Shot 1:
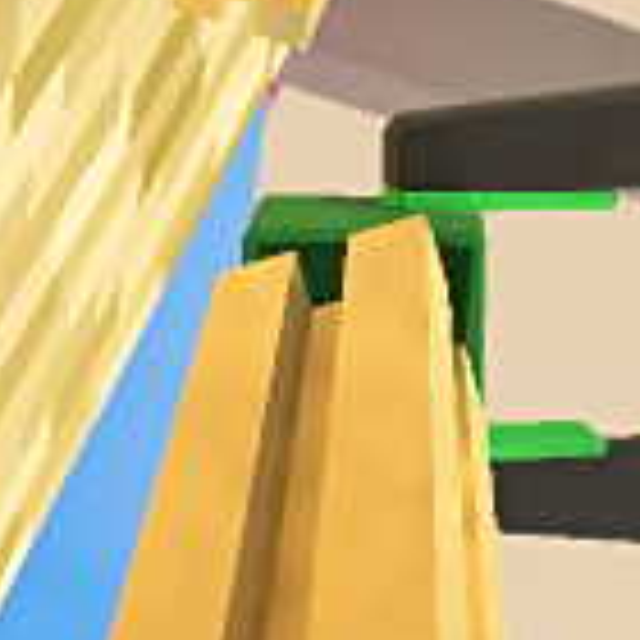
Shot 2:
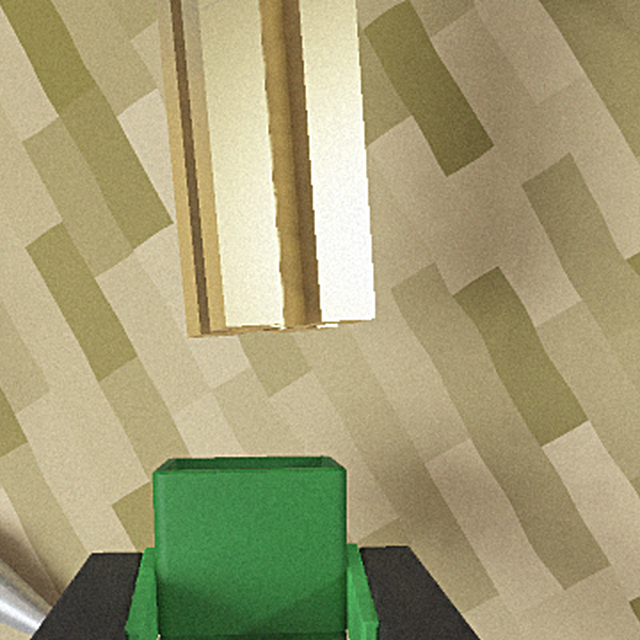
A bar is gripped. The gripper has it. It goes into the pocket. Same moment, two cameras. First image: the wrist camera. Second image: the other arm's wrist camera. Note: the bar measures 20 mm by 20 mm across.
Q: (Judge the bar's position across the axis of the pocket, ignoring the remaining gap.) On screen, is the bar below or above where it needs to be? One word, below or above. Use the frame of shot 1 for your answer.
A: above

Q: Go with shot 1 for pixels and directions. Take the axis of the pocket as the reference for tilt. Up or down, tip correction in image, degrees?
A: Down 4°

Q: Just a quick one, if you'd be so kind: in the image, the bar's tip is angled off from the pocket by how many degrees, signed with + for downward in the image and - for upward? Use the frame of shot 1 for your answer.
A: -4°

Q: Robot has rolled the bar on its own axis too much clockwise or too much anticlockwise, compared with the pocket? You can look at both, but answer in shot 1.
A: anticlockwise

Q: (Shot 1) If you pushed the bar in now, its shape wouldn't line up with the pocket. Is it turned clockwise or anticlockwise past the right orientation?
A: It's turned anticlockwise past it.

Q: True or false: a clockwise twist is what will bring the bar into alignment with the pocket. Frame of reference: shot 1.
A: True
